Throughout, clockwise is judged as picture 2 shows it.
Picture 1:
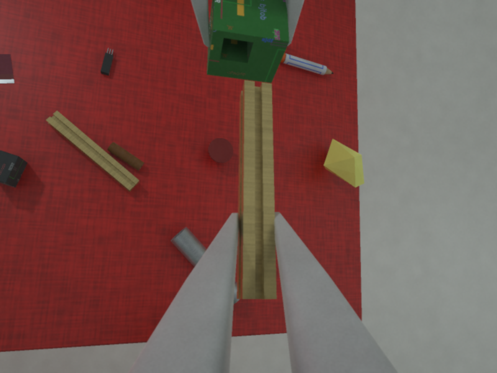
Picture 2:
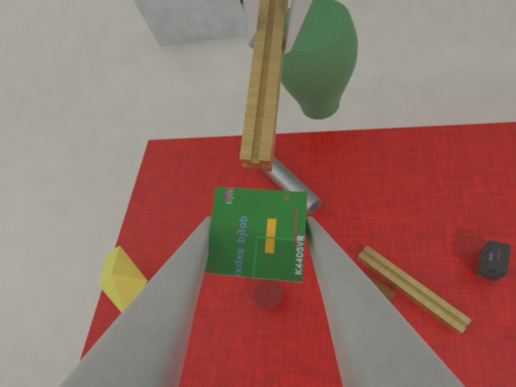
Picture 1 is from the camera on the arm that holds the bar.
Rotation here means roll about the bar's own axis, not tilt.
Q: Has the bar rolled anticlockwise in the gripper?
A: yes
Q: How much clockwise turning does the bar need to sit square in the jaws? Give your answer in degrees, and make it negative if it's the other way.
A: 13
